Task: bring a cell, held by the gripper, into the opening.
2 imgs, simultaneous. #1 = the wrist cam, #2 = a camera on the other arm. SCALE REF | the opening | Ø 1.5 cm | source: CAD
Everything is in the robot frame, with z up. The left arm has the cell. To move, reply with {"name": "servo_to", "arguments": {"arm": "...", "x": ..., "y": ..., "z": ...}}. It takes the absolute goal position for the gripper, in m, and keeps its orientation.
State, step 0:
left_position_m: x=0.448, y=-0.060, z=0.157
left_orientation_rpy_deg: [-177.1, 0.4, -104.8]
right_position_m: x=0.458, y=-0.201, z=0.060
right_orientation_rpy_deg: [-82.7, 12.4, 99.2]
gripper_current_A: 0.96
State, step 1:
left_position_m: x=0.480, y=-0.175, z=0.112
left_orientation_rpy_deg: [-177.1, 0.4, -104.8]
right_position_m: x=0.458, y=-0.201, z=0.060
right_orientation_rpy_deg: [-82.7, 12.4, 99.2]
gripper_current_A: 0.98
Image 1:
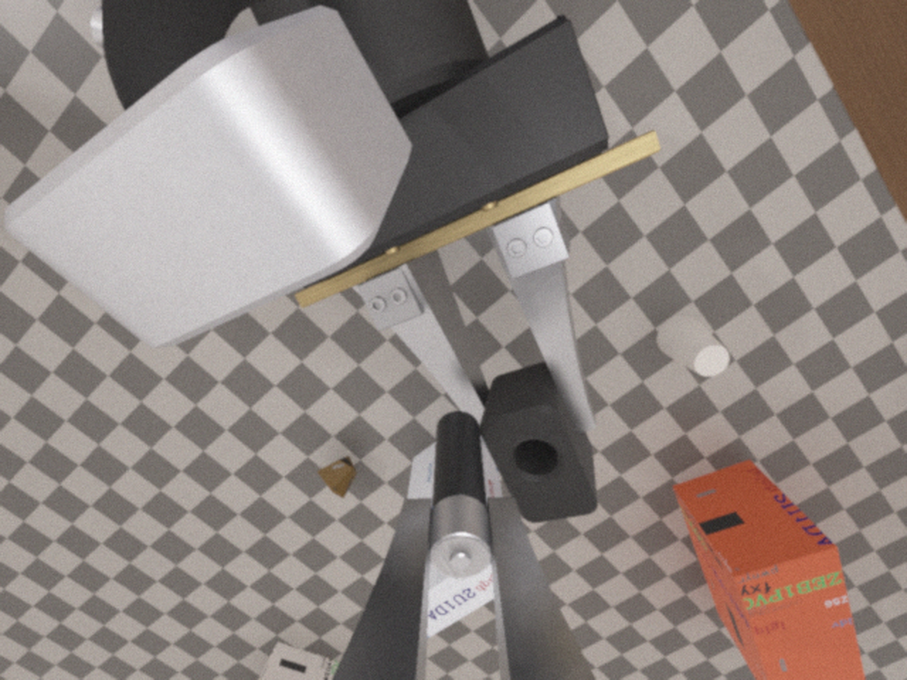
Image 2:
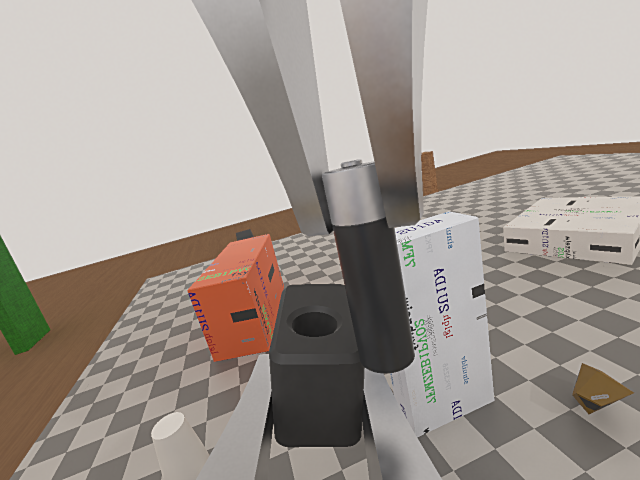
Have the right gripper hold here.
{"name": "servo_to", "arguments": {"arm": "right", "x": 0.458, "y": -0.201, "z": 0.060}}
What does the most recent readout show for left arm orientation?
[-177.1, 0.4, -104.8]
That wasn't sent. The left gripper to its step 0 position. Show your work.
Now at x=0.480, y=-0.175, z=0.112
Move by x=-0.032, y=0.115, z=0.045
x: 0.480 - 0.032 = 0.448
y: -0.175 + 0.115 = -0.060
z: 0.112 + 0.045 = 0.157
Answer: {"name": "servo_to", "arguments": {"arm": "left", "x": 0.448, "y": -0.060, "z": 0.157}}
